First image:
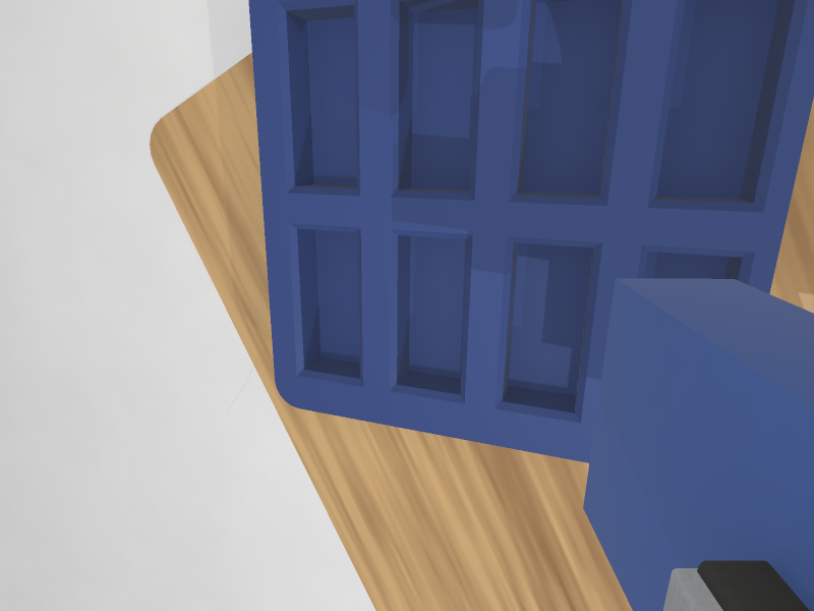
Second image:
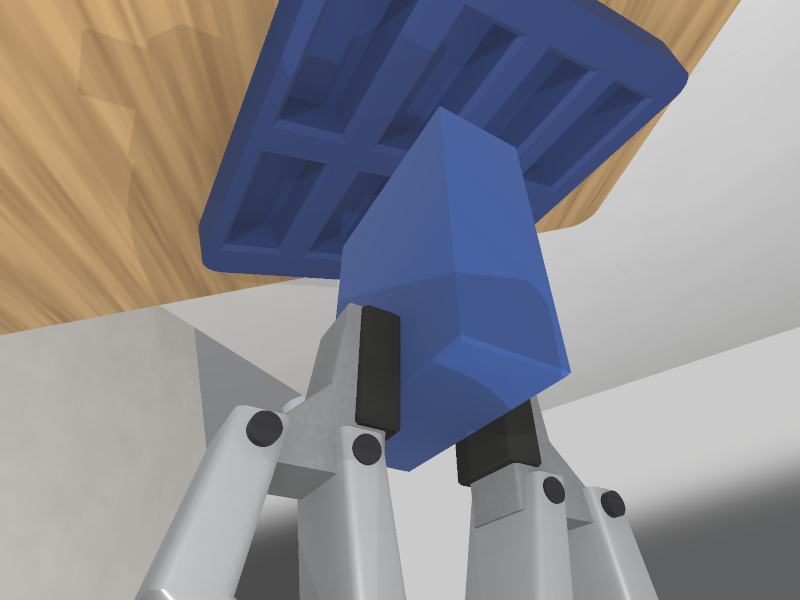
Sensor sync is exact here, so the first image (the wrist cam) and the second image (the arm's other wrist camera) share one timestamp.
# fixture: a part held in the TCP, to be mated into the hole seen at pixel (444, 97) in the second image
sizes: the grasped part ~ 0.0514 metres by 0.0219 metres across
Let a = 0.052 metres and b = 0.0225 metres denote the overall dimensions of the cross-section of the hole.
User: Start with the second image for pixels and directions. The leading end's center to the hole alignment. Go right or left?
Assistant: Right
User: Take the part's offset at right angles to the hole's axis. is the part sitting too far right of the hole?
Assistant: no
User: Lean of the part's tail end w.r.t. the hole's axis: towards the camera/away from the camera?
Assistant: Towards
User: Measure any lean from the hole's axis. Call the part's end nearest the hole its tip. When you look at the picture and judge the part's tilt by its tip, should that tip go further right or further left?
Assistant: The tip should go further left.
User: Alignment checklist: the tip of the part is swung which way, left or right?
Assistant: right
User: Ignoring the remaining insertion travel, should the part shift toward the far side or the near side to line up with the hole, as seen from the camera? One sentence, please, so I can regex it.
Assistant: It should shift toward the far side.
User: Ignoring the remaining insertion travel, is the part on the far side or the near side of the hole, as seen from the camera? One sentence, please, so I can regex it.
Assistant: It is on the near side.
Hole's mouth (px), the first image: (544, 332)
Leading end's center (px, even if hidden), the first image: (651, 400)
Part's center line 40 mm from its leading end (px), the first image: (797, 557)
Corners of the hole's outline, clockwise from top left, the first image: (512, 243), (594, 249), (574, 416), (501, 404)
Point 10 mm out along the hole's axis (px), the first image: (541, 343)
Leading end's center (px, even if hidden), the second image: (420, 200)
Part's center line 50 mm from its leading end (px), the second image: (427, 360)
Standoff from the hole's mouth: 45.9 mm
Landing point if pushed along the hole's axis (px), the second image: (377, 86)
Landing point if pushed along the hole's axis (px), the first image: (632, 329)
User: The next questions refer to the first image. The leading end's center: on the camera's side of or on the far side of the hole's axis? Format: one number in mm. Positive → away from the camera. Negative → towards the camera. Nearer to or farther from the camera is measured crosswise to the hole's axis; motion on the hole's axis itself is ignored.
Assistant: -1.3
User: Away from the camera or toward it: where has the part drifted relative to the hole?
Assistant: Toward it
